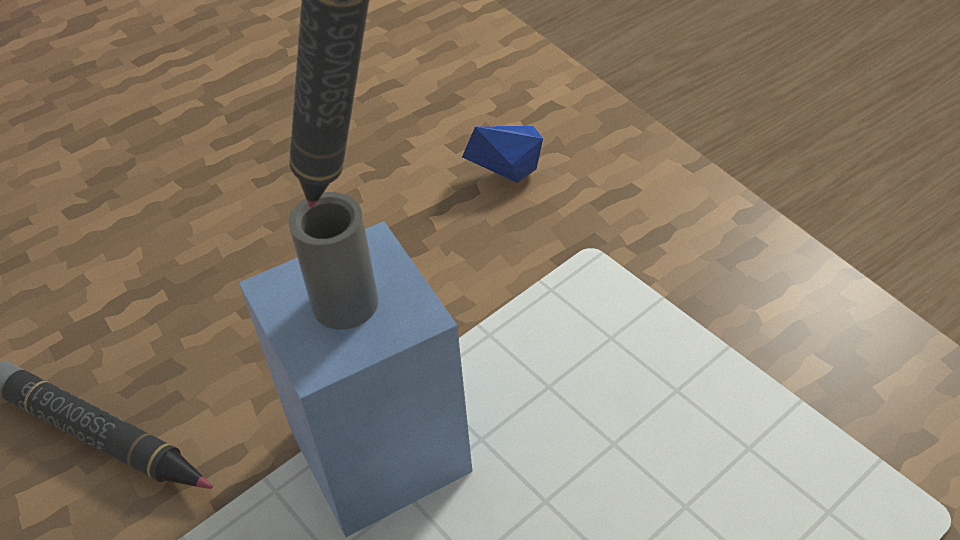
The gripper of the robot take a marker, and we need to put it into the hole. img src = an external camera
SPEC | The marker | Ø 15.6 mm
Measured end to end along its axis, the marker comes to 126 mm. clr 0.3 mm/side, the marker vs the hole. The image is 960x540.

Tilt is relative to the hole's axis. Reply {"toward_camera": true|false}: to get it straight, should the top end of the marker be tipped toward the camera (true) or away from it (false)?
{"toward_camera": false}
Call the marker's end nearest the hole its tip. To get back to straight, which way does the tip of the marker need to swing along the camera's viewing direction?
Toward the camera
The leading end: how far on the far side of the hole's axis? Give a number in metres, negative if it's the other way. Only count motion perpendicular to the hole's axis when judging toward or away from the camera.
-0.0027
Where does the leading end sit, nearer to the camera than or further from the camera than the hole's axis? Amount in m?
0.0027 m nearer
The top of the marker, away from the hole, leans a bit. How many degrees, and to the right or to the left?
11° to the right
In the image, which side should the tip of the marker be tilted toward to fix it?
Right
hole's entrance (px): [325, 217]
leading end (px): [311, 205]
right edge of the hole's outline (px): [349, 212]
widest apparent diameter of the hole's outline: 50 px
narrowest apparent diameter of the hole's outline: 35 px
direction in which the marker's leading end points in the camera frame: [-0.21, 0.47, 0.86]
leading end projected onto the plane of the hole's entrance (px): [316, 225]
